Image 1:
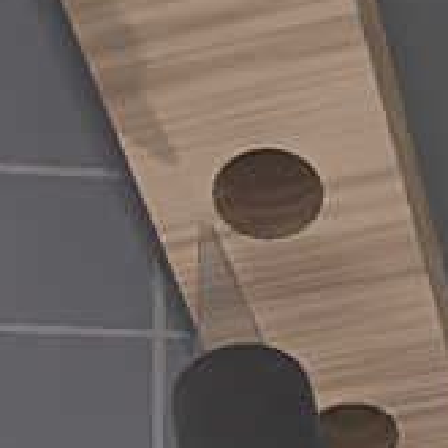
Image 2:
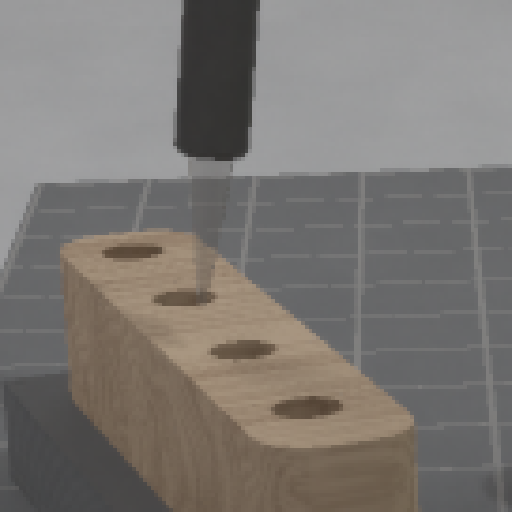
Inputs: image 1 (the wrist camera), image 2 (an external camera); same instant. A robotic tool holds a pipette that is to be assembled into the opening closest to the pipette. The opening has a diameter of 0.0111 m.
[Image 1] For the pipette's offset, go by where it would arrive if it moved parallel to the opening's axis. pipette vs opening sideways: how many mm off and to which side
6.0 mm, left
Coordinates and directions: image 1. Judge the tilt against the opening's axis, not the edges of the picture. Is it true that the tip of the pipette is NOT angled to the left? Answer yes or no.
no
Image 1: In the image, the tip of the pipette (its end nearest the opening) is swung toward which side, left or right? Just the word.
left
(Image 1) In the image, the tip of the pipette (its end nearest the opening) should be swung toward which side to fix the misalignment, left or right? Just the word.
right
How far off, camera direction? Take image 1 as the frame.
1.4 mm too close to the camera.
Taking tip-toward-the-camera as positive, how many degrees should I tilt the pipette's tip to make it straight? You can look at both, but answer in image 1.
3 degrees
